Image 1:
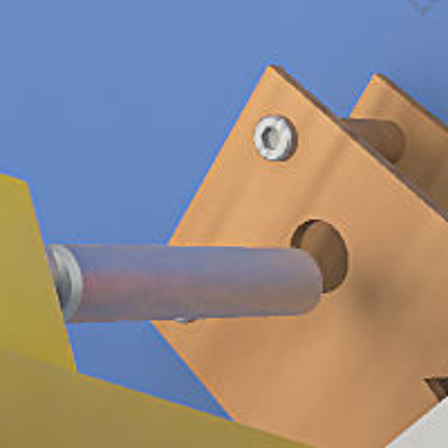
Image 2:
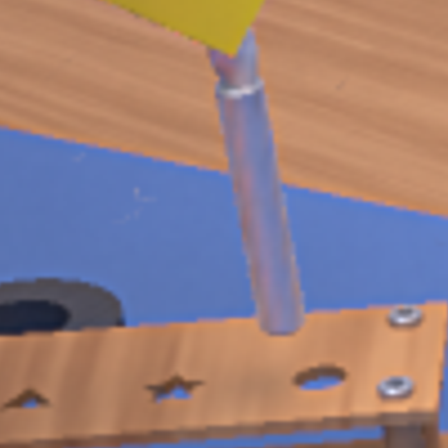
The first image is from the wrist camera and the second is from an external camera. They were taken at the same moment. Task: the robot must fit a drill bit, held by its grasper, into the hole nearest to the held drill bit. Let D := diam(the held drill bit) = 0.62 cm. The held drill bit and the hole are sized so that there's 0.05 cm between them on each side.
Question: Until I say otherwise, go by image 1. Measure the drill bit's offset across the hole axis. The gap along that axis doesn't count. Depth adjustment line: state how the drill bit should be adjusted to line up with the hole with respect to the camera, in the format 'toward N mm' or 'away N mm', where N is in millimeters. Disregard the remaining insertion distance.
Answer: away 3.0 mm
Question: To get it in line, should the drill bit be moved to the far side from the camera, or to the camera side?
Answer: To the far side from the camera, 3.0 mm.
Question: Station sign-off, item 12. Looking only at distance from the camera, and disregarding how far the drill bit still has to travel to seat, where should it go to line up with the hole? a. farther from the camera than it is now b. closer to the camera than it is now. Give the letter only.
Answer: a
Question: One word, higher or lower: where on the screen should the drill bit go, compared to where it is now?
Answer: higher
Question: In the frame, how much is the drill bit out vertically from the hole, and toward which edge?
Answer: 2.3 mm, toward the bottom edge
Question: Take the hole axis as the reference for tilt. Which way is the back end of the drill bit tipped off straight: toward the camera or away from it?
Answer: The back end is tipped toward the camera.
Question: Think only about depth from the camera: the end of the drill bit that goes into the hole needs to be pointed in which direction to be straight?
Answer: Toward the camera
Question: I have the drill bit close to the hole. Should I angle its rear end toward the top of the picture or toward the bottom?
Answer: Bottom
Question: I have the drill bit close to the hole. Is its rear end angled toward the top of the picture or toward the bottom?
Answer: Top
